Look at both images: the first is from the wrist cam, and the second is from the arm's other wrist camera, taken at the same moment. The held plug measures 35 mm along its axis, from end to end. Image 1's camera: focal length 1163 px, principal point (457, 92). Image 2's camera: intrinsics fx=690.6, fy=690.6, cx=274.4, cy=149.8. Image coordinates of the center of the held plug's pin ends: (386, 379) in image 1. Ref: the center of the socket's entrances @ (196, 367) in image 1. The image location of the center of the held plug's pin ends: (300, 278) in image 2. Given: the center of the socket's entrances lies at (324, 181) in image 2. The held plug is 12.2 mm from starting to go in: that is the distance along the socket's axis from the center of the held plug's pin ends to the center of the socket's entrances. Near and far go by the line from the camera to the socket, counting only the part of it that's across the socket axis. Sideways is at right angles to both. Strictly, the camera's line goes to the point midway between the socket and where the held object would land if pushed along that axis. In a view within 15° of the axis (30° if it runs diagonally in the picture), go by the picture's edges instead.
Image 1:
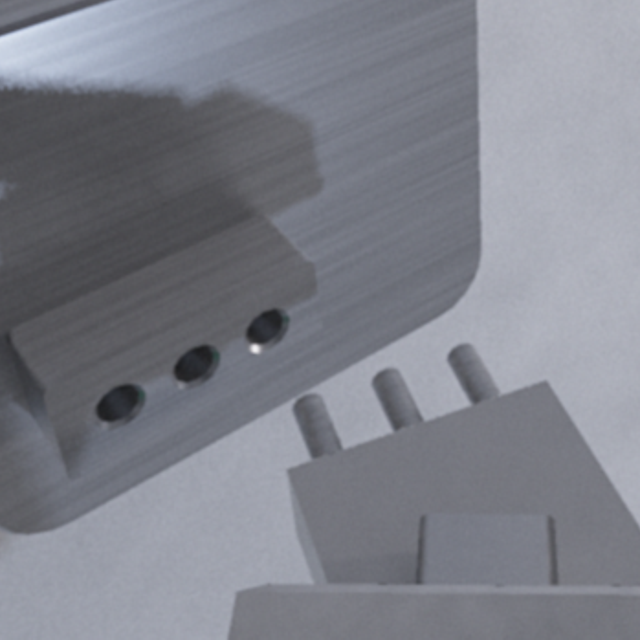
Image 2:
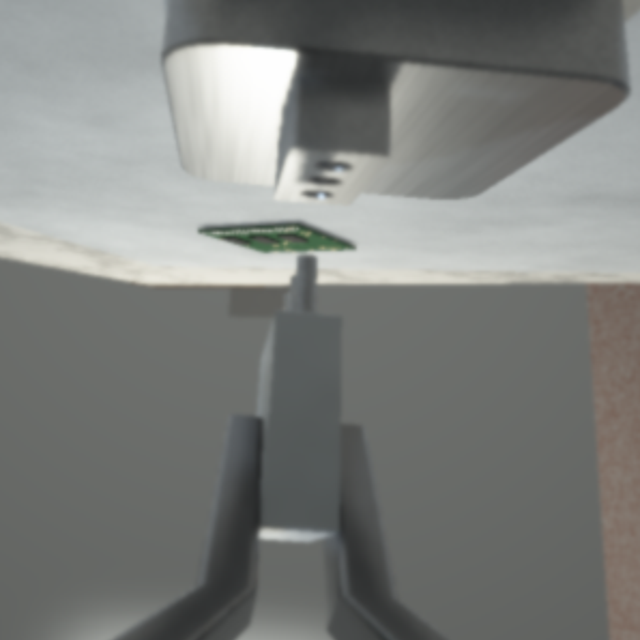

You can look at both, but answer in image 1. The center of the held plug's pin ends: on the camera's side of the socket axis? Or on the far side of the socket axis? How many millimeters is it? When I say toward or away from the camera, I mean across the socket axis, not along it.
Far side, 6 mm
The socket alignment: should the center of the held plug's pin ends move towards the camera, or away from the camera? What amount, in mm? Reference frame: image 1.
Towards, 6 mm
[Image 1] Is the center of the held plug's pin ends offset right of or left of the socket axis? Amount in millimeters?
Right, 13 mm
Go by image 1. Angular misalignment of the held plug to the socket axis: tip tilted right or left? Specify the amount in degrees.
Right, 13.9 degrees
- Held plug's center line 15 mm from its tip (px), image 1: (444, 498)
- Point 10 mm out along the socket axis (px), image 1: (245, 430)
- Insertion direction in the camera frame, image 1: [-0.61, -0.42, 0.67]
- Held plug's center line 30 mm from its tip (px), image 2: (290, 489)
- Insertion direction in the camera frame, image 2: [0.07, -0.95, 0.29]
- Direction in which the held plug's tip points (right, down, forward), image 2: [0.06, -0.85, 0.53]
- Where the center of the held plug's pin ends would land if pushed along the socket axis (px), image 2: (304, 202)
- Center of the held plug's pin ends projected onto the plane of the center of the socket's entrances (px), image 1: (320, 311)
